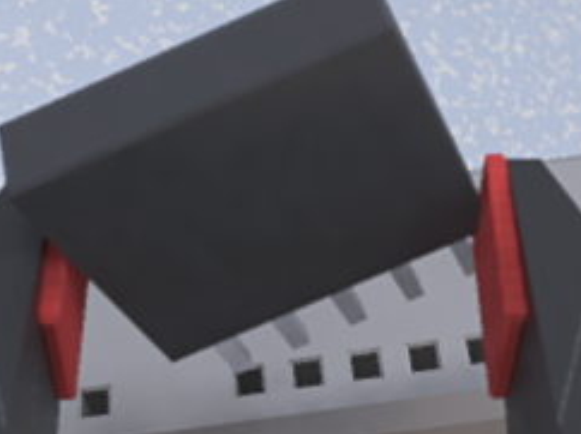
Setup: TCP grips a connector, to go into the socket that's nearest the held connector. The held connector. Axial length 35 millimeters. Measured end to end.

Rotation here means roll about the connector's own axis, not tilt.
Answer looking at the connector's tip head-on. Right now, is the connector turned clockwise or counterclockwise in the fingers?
Clockwise

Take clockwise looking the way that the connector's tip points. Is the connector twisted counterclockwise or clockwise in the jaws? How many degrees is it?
Counterclockwise, 14.8°

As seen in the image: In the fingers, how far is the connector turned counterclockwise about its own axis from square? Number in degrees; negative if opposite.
14.8

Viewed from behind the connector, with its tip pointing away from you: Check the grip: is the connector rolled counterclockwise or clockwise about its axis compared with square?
Counterclockwise
